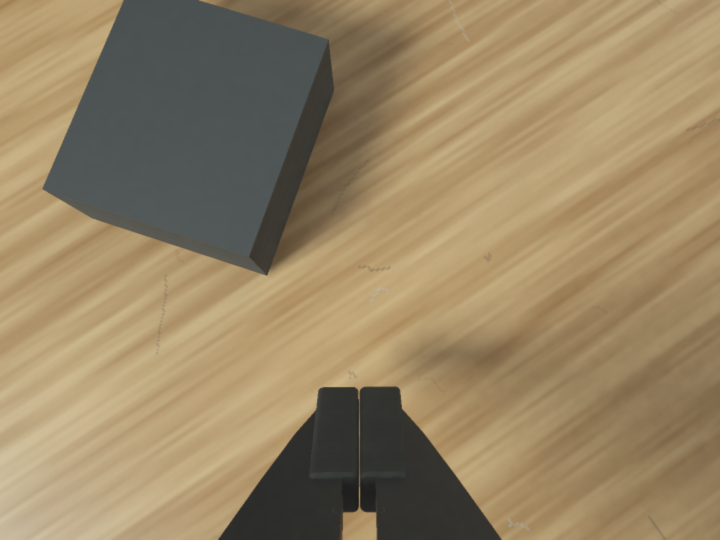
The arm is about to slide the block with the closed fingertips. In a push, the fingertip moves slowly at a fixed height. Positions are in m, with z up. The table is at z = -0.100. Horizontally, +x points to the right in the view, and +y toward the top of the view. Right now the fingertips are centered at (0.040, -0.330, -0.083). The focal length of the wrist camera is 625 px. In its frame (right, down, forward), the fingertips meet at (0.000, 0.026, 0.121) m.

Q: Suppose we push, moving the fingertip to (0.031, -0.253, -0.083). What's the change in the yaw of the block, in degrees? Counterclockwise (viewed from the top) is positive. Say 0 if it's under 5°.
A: 19
